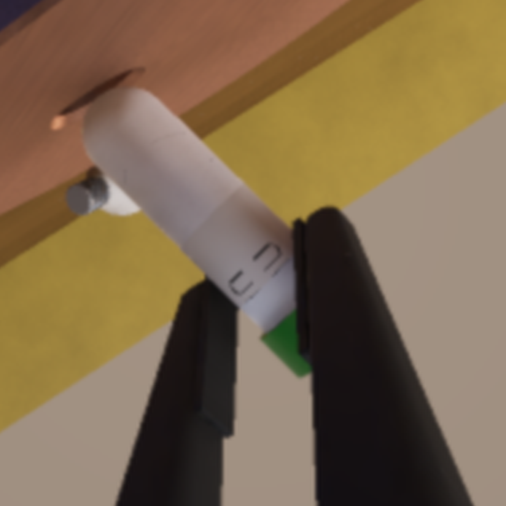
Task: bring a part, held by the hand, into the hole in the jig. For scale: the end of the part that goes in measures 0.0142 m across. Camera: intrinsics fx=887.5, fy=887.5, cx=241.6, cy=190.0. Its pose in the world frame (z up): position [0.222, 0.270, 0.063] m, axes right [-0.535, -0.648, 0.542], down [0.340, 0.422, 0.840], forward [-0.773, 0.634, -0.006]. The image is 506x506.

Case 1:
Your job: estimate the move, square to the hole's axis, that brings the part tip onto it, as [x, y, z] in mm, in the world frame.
[-1.4, 0.5, 0.0]
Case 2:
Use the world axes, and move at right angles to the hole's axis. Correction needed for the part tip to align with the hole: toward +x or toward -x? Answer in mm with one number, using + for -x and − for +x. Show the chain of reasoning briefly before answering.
Move to the right ≈ 0.6 mm, along [-0.70, -0.72, 0.00]
Move further from the camera ≈ 1.4 mm, along [-0.72, 0.70, 0.00]
x: 0.6 × -0.7 + 1.4 × -0.72 = -1.4 mm
Final answer: +1.4
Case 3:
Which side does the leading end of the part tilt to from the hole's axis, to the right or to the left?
left
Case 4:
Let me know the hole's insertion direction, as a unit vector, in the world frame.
[0.00, 0.00, -1.00]
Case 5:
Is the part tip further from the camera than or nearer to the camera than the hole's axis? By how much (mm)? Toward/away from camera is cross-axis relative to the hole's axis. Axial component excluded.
Can't tell exactly from this view: probably between 8.0 mm nearer and 3.0 mm further. A closer look or another angle would help.
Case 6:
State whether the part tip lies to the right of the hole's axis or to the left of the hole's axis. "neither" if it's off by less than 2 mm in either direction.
neither
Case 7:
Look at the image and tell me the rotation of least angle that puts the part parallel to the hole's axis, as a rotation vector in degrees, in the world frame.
[-12, 6, 0]
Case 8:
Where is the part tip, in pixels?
(95, 101)
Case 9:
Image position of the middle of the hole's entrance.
(98, 98)
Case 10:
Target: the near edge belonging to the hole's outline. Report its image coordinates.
(93, 90)
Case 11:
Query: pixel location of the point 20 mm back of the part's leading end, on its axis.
(186, 190)
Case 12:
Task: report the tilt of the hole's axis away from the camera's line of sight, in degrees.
80°
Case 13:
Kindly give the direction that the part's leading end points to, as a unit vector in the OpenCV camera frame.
[-0.71, -0.70, 0.05]
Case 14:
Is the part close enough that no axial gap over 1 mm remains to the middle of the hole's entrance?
yes
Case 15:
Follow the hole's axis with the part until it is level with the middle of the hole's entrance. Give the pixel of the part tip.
(94, 98)
